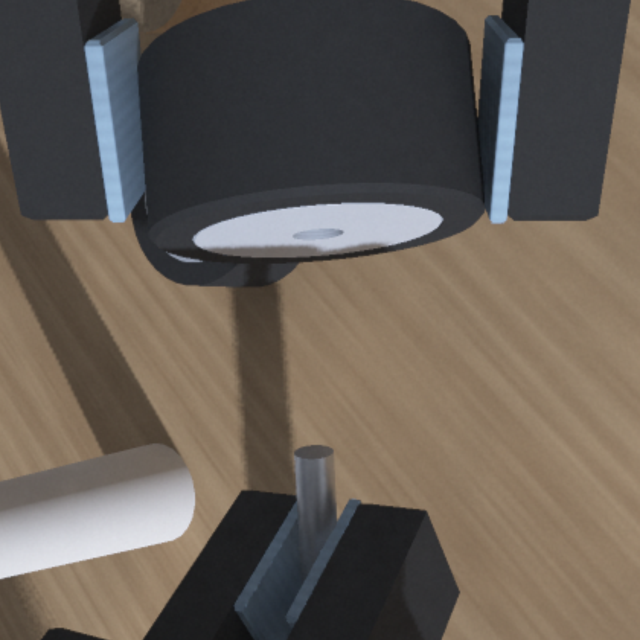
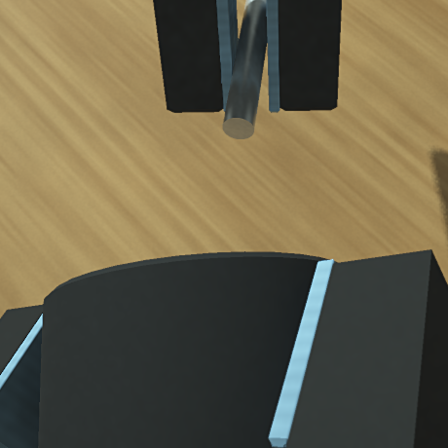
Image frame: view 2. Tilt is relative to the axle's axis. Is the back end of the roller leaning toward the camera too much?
No
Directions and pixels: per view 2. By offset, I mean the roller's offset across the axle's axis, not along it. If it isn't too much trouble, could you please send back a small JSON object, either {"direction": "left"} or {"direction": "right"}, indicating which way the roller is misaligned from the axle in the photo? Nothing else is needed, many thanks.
{"direction": "left"}
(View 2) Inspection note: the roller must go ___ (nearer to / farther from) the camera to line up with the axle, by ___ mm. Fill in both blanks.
Nearer to, 2.0 mm
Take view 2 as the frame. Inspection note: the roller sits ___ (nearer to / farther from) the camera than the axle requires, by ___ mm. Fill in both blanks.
Farther from, 2.0 mm
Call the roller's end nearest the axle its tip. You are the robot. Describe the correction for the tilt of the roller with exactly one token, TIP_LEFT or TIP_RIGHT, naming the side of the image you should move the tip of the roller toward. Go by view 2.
TIP_RIGHT
